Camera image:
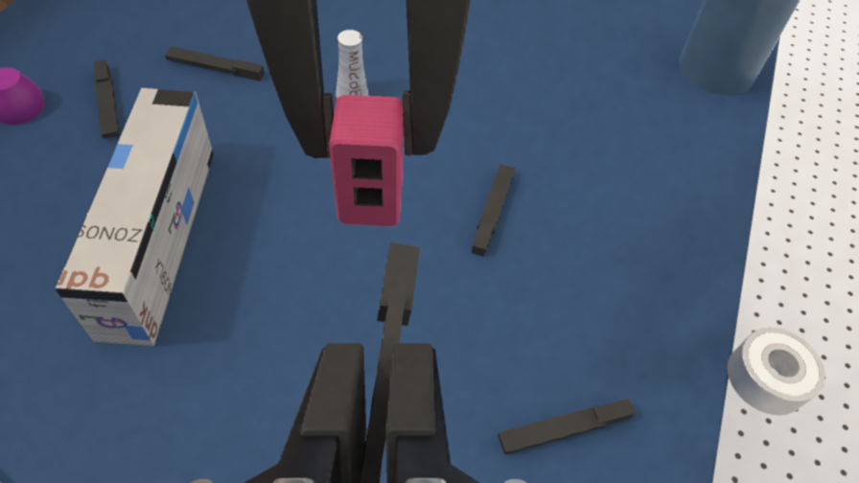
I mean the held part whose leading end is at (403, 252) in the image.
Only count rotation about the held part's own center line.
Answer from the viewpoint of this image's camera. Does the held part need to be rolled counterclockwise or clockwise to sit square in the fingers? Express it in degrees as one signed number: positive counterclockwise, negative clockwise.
9

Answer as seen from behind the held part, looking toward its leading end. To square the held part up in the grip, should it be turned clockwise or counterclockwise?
Counterclockwise

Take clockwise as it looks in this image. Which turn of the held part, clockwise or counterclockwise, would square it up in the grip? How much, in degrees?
9 degrees counterclockwise

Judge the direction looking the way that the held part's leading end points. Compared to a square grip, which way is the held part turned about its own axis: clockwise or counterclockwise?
Clockwise
